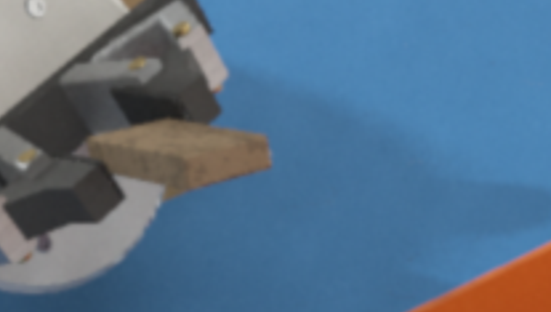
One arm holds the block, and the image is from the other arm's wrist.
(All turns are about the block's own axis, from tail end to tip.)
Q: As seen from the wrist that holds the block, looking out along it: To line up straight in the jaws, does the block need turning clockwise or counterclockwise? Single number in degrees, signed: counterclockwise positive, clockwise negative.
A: -24

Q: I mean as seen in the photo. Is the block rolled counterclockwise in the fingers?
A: no

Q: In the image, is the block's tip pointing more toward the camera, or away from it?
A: toward

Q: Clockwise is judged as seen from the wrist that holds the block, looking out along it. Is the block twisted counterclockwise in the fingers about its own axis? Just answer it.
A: yes
